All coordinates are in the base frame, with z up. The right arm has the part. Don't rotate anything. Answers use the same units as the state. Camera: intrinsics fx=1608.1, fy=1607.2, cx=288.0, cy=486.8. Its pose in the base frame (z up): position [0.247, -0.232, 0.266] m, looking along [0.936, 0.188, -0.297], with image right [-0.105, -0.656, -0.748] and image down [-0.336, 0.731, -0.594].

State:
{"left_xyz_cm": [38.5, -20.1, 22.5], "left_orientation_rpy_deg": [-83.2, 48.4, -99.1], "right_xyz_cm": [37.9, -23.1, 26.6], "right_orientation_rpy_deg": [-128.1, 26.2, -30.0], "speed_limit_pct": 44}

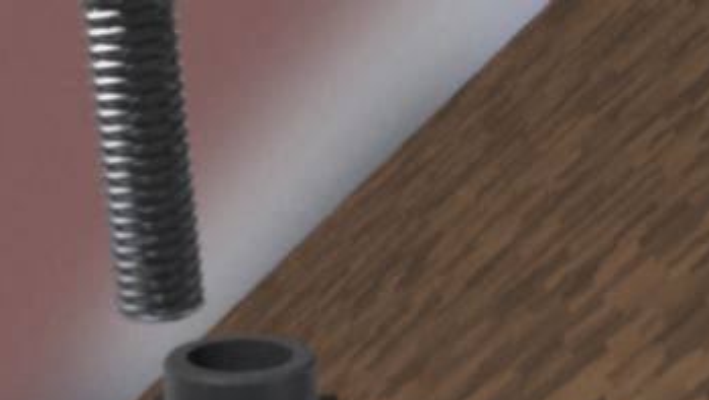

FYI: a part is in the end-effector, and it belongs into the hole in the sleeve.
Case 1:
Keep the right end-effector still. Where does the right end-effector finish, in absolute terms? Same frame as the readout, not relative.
[37.9, -23.1, 26.6]
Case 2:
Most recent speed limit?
44%
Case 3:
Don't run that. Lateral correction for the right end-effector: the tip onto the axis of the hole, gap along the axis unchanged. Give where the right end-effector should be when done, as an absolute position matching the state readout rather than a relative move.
[37.3, -23.5, 26.1]
